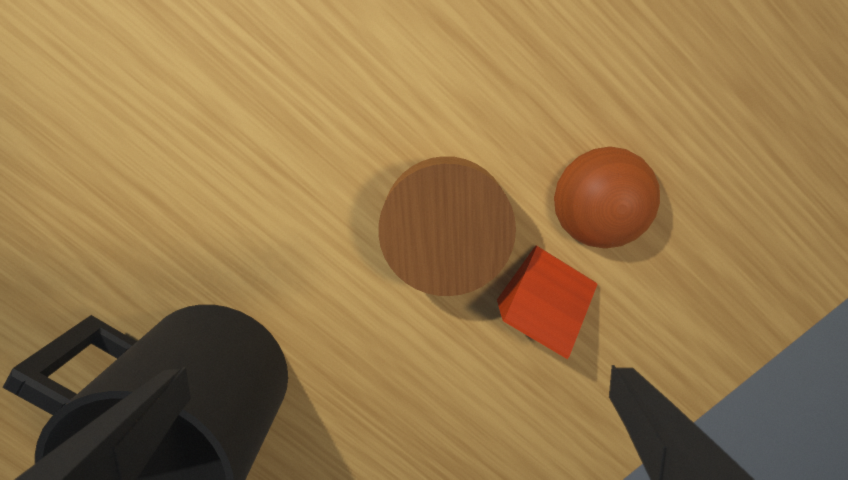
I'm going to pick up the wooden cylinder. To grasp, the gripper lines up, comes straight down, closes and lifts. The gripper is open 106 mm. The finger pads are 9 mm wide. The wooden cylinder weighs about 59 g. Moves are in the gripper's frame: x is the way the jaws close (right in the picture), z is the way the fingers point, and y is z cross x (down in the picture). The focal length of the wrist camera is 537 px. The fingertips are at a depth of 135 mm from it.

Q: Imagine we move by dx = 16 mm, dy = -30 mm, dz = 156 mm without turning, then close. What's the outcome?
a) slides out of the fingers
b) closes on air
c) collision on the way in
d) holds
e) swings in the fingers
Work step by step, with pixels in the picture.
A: Open fingertips: [344, 168] and [551, 165]
Their height above the table: 10 mm
Way in: clear.
The fingers overlap it by 17 mm from their tips.
They meet a corner or a slope.
That's too steep for friction to hold.
Answer: a

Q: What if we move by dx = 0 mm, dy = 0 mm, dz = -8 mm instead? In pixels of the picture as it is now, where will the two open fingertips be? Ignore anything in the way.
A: [174, 399] and [620, 397]

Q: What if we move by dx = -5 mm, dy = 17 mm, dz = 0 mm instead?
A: [179, 440] and [584, 439]

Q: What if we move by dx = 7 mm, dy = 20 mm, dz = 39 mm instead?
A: [268, 373] and [588, 371]

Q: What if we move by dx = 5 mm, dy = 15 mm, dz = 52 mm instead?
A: [274, 342] and [575, 340]

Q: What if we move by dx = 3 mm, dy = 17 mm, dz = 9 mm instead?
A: [222, 419] and [607, 418]

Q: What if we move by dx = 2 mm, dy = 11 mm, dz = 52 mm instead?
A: [264, 330] and [567, 328]
